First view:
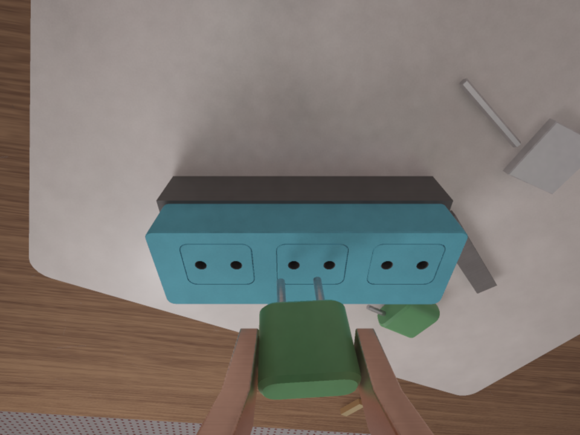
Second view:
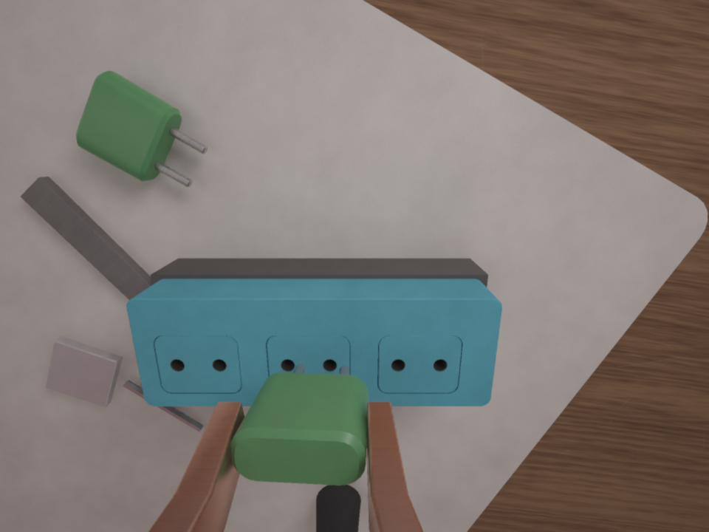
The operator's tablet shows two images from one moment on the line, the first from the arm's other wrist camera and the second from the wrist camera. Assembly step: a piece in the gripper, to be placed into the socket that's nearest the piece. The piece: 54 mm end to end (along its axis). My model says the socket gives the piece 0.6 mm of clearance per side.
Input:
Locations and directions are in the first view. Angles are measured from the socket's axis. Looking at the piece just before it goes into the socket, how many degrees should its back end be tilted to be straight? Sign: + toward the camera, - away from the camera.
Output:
+4°
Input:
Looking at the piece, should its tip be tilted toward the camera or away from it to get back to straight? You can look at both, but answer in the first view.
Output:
away
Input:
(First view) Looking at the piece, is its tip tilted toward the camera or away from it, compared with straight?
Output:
toward
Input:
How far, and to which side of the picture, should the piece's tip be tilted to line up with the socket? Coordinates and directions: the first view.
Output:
3° to the right
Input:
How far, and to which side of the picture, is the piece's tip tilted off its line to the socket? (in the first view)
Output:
3° to the left
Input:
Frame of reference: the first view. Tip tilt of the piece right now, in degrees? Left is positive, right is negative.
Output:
+3°
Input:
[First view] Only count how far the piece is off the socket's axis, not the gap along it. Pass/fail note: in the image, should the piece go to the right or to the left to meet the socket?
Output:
To the right
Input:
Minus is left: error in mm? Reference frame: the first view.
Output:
-7 mm
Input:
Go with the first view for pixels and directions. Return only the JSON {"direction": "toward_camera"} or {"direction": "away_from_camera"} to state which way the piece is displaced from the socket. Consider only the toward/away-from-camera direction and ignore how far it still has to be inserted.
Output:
{"direction": "away_from_camera"}
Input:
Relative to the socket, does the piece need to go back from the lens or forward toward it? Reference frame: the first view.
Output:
Forward toward the lens, 3 mm.
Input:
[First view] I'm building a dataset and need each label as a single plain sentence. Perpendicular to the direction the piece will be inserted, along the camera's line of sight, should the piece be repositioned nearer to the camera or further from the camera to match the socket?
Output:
It should be repositioned nearer to the camera.
